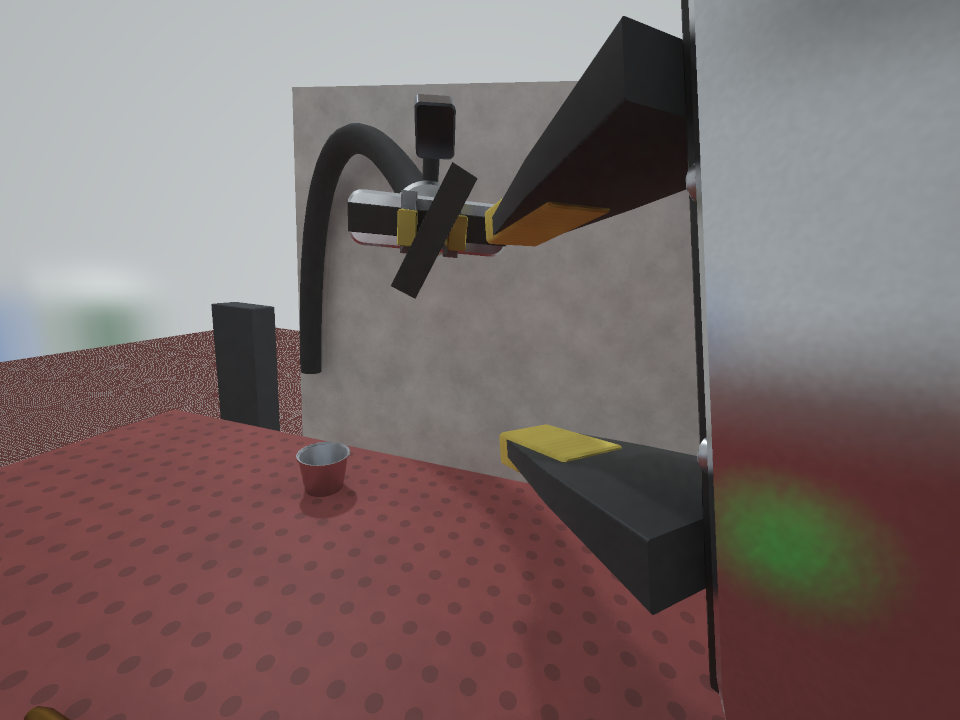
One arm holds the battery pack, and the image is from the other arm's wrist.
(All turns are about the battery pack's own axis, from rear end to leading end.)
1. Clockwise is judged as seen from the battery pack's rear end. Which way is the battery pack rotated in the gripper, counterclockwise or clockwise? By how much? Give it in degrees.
counterclockwise, 24.3°
